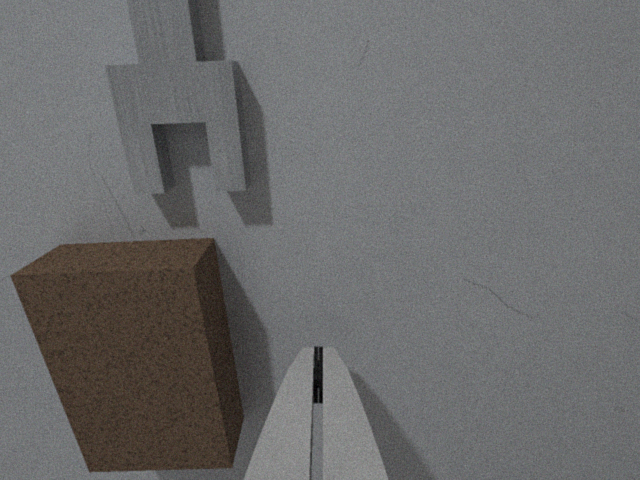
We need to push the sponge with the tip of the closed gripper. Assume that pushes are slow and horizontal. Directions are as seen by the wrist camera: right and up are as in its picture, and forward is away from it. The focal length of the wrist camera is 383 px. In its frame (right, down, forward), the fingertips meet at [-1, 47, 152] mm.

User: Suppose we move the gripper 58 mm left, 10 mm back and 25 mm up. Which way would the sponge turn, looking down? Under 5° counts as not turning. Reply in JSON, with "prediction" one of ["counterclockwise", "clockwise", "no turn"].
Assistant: {"prediction": "counterclockwise"}

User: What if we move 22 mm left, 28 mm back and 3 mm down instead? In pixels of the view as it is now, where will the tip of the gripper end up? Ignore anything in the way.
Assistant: [250, 392]

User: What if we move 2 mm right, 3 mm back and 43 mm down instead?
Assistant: [323, 470]

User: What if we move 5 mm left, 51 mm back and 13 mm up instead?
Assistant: [299, 367]
